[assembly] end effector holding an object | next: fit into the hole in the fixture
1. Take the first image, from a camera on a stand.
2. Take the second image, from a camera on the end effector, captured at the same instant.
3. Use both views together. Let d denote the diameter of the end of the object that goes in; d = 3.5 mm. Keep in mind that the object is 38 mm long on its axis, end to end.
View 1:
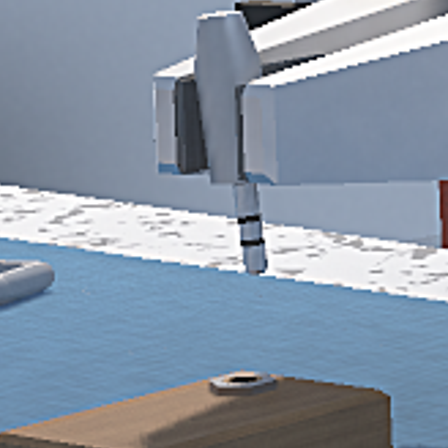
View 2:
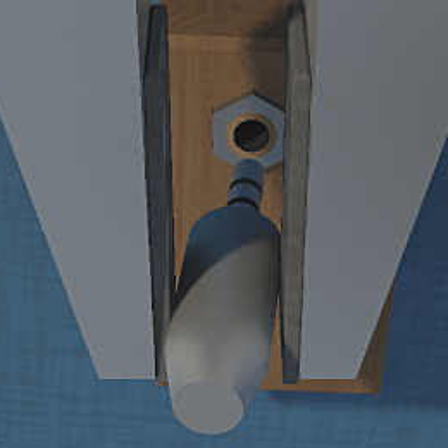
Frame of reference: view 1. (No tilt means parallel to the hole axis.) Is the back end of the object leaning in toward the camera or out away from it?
away
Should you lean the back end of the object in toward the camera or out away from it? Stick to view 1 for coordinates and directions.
toward
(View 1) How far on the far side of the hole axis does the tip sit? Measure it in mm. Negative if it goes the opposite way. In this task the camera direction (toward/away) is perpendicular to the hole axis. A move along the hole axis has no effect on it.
3
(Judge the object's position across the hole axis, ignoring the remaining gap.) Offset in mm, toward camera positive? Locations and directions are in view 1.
-3 mm
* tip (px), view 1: (257, 273)
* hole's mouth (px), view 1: (242, 379)
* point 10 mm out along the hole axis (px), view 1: (238, 312)
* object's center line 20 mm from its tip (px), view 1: (237, 138)
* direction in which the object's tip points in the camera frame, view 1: [0.15, 0.96, 0.22]
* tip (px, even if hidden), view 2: (249, 170)
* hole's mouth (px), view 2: (251, 135)
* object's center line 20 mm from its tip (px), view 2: (229, 283)
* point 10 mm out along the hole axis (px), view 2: (250, 181)
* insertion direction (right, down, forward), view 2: [0.02, -0.69, 0.72]
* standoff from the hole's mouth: 15 mm
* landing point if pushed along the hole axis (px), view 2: (250, 100)
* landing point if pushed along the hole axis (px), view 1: (262, 374)
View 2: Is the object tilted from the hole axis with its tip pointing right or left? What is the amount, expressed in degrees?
5 deg right
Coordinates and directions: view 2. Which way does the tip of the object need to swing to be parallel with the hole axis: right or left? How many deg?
5 deg left
